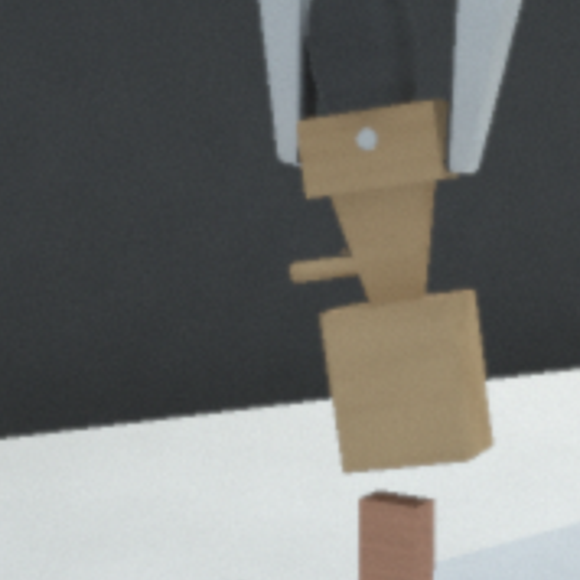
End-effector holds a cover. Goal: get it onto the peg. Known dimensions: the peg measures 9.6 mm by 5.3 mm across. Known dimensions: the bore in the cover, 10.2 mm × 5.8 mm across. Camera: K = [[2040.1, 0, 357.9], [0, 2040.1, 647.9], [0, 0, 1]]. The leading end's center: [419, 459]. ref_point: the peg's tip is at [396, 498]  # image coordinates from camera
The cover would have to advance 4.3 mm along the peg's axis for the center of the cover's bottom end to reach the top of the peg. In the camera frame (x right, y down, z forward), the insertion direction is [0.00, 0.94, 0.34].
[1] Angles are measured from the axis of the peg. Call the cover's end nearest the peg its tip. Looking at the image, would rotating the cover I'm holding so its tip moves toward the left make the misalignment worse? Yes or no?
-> No

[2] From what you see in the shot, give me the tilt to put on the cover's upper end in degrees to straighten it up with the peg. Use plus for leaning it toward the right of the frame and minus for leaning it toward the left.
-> 8.0°

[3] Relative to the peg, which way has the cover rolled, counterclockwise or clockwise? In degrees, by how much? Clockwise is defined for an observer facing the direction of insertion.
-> 14.9 degrees counterclockwise

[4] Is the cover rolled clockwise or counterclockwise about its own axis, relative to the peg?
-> Counterclockwise

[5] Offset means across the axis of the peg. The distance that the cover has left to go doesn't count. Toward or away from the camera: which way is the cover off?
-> Away from the camera

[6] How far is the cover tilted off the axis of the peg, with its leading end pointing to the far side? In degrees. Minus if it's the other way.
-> -7.7

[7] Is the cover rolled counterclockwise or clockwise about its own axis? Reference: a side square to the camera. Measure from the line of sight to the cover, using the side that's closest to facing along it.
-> Clockwise
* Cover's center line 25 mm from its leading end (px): [395, 287]
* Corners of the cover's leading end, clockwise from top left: [340, 474], [371, 458], [495, 445], [470, 461]
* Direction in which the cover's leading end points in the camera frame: [0.14, 0.97, 0.21]
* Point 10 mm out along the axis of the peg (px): [397, 430]
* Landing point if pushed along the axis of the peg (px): [418, 488]
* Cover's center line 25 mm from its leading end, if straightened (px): [420, 287]
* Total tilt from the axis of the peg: 11.1 degrees
